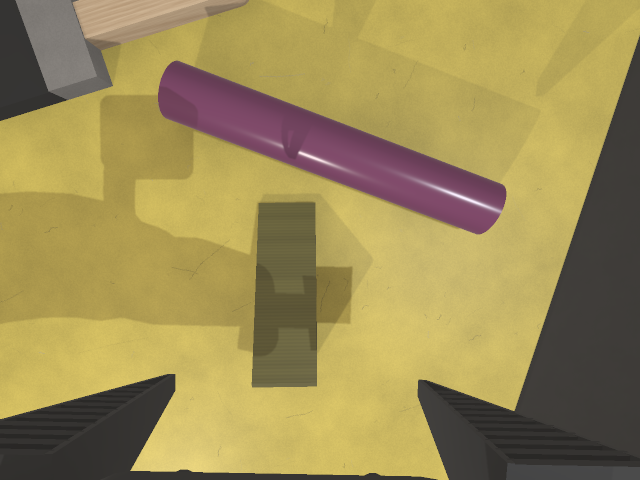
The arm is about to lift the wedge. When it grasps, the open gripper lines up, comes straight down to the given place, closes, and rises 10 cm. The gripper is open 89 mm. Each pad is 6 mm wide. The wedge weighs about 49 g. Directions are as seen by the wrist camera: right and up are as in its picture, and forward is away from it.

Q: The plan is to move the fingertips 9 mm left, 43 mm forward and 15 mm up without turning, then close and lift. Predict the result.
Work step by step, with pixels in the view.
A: Open fingertips: [195, 313] and [373, 318]
Their height above the table: 27 mm
Way in: clear.
Between the pads: nothing. They close 1 mm short of it.
Answer: The fingers miss it, and close on air.

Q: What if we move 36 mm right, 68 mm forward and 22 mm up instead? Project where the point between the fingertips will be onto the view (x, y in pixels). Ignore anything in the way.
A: [367, 293]

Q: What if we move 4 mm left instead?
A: [286, 385]

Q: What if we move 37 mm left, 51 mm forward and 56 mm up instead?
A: [234, 234]
